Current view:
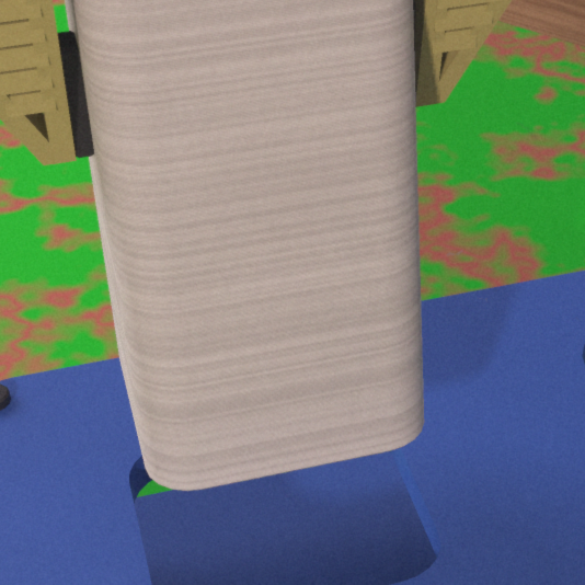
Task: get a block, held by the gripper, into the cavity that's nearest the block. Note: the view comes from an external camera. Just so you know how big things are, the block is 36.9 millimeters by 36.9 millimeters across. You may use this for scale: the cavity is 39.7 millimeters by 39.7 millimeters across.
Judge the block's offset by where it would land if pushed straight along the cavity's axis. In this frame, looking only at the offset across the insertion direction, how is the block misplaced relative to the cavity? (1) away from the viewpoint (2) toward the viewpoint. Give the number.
1

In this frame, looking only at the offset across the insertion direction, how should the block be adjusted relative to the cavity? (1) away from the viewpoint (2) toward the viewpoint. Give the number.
2

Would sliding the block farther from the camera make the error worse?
Yes
